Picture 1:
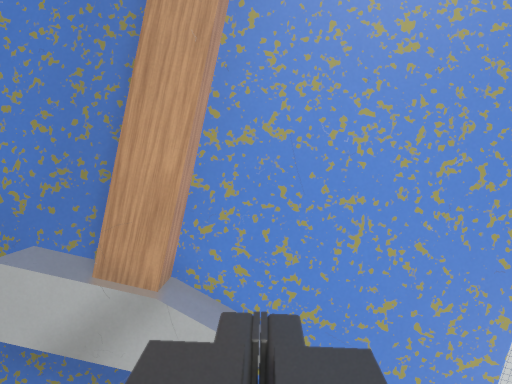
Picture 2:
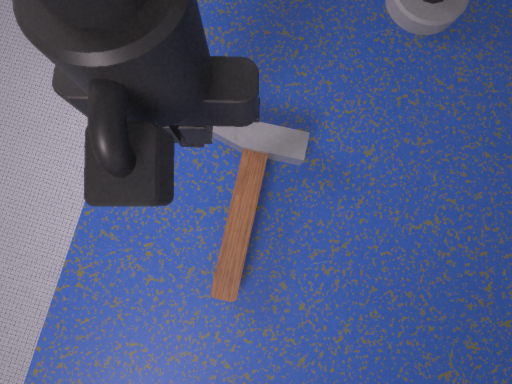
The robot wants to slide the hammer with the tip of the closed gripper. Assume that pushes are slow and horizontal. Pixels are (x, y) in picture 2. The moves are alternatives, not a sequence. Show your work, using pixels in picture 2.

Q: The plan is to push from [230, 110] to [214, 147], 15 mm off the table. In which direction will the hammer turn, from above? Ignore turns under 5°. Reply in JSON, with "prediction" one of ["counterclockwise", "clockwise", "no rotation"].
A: Center of mass: [260, 147]
Looking along the push, its line passes 46 mm right of the center of mass.
Pushing on the right turns it counterclockwise.
Answer: {"prediction": "counterclockwise"}

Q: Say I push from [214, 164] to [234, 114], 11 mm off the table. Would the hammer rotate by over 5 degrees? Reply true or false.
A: Center of mass: [260, 147]
Looking along the push, its line passes 41 mm left of the center of mass.
Pushing on the left turns it clockwise.
Answer: true

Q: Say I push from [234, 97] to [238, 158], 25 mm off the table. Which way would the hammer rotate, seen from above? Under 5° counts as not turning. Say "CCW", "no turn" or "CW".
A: Center of mass: [260, 147]
Looking along the push, its line passes 24 mm right of the center of mass.
Pushing on the right turns it counterclockwise.
Answer: CCW

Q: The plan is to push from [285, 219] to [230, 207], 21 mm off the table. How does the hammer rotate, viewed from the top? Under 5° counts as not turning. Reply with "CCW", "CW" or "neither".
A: Center of mass: [260, 147]
Looking along the push, its line passes 71 mm left of the center of mass.
Pushing on the left turns it clockwise.
Answer: CW

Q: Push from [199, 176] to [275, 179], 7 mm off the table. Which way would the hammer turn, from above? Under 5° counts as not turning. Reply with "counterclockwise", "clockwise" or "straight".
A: Center of mass: [260, 147]
Looking along the push, its line passes 34 mm right of the center of mass.
Pushing on the right turns it counterclockwise.
Answer: counterclockwise
